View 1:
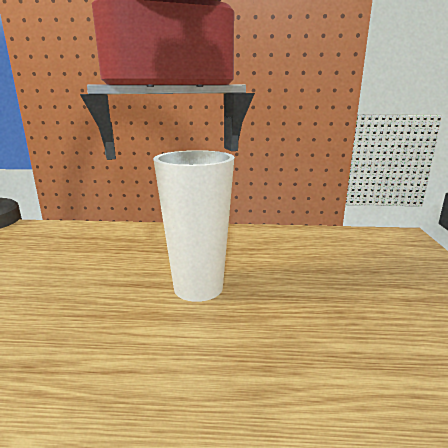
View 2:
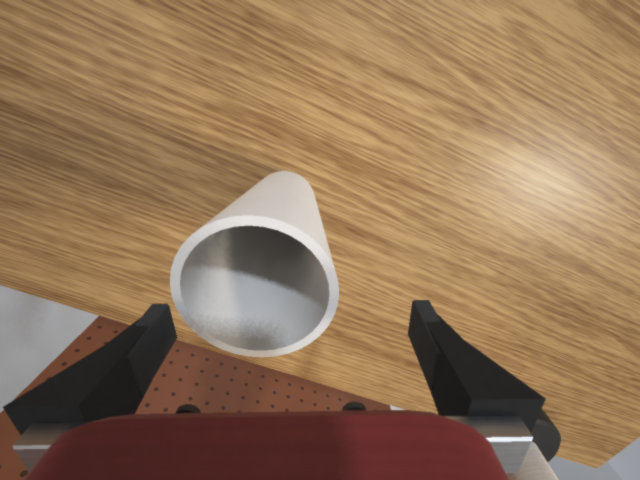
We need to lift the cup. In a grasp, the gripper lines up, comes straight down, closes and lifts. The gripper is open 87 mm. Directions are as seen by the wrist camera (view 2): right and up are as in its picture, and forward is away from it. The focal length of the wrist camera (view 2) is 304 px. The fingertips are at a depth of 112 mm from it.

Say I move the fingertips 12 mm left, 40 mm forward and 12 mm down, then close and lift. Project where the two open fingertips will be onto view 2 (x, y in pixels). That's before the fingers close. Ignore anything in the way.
[188, 324] and [362, 322]

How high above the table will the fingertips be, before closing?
85 mm

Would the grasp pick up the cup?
No
